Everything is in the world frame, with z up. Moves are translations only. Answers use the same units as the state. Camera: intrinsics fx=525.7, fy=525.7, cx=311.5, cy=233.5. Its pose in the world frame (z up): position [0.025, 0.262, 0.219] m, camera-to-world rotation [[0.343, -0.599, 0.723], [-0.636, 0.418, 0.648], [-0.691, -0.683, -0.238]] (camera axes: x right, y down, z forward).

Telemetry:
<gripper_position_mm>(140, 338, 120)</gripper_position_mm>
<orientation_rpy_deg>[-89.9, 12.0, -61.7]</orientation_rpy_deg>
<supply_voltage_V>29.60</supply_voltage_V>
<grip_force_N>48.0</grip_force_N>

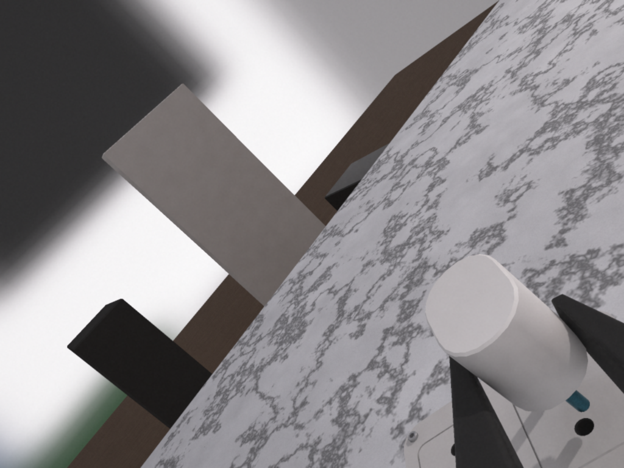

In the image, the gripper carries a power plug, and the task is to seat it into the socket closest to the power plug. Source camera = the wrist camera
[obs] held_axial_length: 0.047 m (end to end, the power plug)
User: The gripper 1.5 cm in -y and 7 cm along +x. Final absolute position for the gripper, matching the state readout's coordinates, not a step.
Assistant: (210, 323, 120)
